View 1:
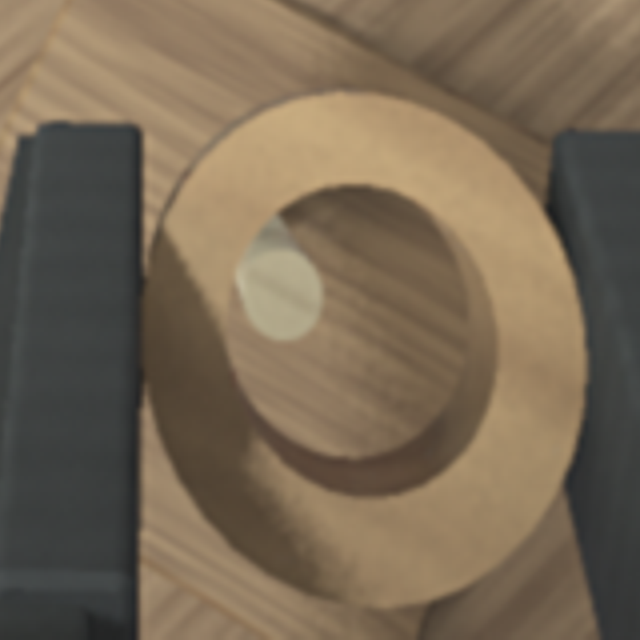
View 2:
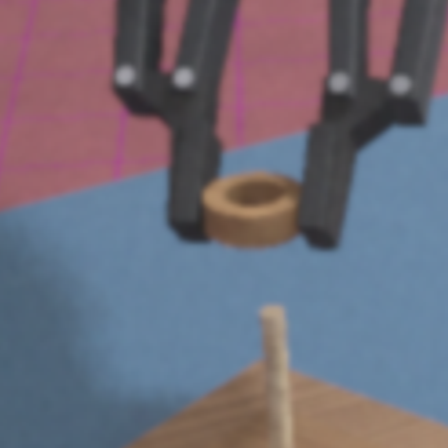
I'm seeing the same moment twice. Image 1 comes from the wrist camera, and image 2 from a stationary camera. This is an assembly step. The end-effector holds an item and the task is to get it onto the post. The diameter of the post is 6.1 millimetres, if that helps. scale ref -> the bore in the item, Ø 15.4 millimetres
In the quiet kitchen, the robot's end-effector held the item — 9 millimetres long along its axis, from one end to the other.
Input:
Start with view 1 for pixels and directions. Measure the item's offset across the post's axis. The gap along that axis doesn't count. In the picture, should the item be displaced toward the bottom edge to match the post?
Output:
Yes
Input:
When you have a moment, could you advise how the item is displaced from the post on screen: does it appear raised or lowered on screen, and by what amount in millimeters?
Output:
Raised, 2.3 mm
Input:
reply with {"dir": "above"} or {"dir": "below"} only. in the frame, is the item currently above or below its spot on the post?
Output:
{"dir": "above"}
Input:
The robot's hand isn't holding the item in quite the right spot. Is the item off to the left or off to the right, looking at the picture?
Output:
It's off to the right.
